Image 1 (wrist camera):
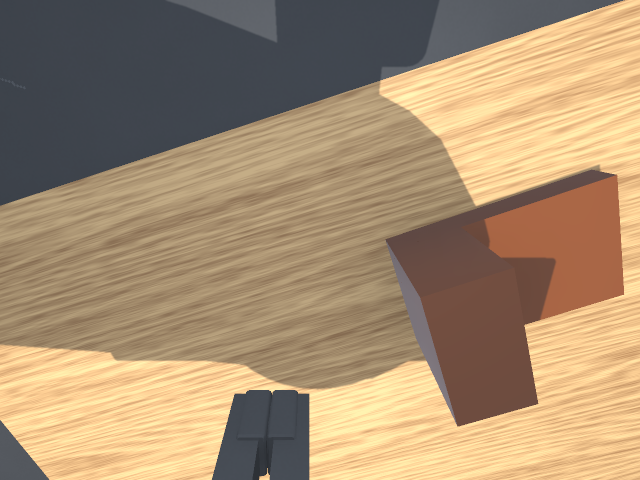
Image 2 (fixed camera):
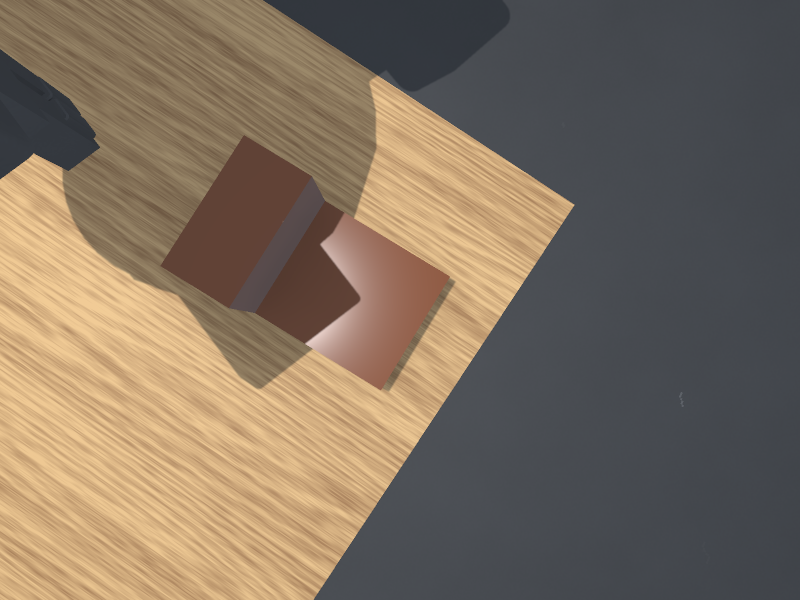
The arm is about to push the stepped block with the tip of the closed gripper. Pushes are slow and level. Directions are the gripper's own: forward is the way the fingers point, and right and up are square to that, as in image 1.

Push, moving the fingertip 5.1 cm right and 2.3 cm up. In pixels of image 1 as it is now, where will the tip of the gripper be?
[450, 344]

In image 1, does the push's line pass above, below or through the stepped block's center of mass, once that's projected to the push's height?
Through it

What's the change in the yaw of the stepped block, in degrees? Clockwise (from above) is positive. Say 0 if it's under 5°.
0
